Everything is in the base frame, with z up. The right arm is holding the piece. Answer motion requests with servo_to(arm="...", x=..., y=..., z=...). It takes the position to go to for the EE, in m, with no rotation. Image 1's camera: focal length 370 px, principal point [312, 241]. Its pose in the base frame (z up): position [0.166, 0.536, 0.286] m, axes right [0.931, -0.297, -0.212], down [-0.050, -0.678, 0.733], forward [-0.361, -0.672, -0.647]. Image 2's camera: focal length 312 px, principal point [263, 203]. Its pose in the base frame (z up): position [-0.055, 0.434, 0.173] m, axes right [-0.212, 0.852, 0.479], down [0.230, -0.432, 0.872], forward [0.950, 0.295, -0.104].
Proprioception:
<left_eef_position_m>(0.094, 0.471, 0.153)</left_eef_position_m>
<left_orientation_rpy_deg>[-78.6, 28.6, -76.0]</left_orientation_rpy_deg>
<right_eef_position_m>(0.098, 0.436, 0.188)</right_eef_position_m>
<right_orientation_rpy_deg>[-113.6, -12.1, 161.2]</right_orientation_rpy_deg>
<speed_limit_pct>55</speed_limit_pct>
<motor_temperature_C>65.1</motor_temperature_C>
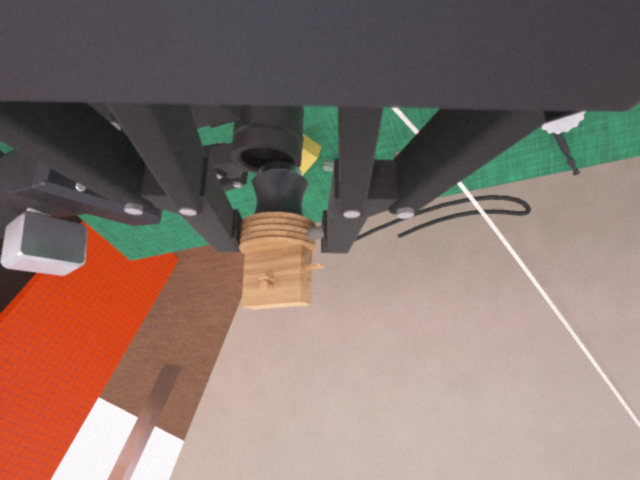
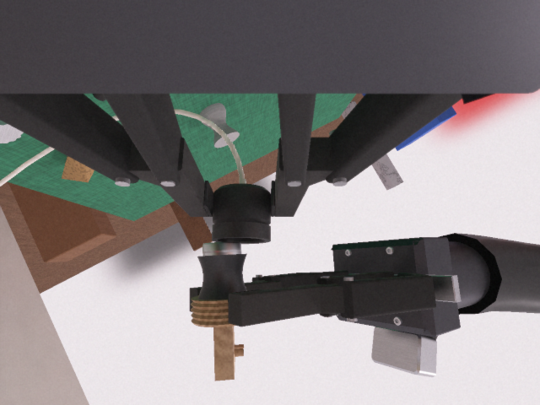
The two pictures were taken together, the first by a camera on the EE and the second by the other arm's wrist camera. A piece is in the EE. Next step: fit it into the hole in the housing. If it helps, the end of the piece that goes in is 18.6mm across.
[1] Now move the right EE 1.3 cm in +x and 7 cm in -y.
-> servo_to(arm="right", x=0.111, y=0.366, z=0.188)
